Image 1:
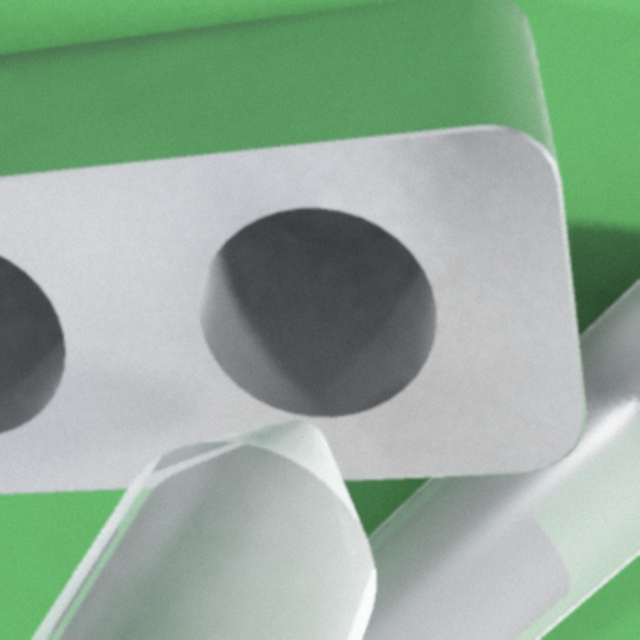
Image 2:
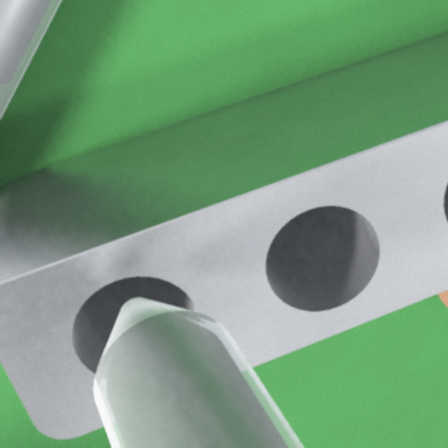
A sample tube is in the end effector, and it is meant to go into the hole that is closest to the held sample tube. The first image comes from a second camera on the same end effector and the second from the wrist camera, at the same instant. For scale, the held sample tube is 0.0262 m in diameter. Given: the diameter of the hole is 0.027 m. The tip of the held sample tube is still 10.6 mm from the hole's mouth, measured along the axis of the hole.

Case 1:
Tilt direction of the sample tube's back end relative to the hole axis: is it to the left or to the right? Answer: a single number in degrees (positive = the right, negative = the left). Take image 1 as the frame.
-9

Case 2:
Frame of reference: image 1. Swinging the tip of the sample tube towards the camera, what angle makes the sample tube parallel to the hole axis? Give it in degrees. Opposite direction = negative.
0

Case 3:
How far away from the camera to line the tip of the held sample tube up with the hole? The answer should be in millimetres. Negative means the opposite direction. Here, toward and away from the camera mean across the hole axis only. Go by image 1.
-11.2

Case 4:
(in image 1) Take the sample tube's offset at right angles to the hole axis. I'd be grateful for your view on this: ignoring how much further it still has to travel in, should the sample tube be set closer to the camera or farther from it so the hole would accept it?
closer
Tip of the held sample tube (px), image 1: [298, 445]
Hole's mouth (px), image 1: [315, 315]
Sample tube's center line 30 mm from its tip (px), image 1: [225, 594]
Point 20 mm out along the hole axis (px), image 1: [303, 399]
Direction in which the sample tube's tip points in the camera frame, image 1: [0.42, -0.31, 0.85]
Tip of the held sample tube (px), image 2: [136, 311]
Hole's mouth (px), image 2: [137, 331]
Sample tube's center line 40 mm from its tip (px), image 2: [195, 429]
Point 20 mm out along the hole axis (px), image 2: [145, 384]
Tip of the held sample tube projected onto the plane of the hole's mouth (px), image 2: [132, 286]
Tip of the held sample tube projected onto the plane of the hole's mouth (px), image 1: [304, 399]

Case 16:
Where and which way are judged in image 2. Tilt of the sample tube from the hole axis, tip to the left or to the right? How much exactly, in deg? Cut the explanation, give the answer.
Left, 9°
